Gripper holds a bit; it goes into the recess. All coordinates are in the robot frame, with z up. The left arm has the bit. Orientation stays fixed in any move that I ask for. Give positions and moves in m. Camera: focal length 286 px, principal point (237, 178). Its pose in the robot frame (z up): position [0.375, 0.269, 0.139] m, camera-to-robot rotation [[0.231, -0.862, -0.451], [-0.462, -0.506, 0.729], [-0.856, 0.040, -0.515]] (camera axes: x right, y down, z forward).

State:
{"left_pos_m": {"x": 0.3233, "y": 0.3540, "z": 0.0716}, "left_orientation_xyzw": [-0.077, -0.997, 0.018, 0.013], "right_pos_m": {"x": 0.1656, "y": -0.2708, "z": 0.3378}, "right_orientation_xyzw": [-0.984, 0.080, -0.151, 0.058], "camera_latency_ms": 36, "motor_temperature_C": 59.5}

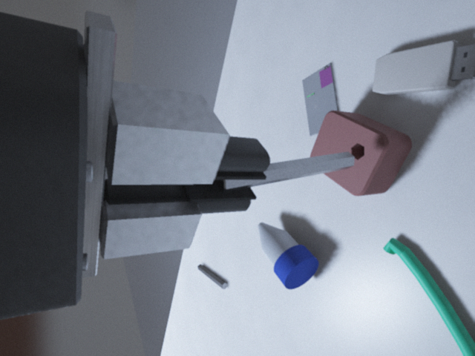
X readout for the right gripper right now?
0.1656
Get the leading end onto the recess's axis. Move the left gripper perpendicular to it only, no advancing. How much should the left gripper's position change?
{"x": 0.0020, "y": 0.0061, "z": 0.0000}
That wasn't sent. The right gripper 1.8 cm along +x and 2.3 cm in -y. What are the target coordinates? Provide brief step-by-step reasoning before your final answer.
Now at {"x": 0.1656, "y": -0.2708, "z": 0.3378}
Move by {"x": 0.0180, "y": -0.0230, "z": 0.0000}
x: 0.1656 + 0.0180 = 0.1836
y: -0.2708 - 0.0230 = -0.2938
z: 0.3378 + 0.0000 = 0.3378
Answer: {"x": 0.1836, "y": -0.2938, "z": 0.3378}
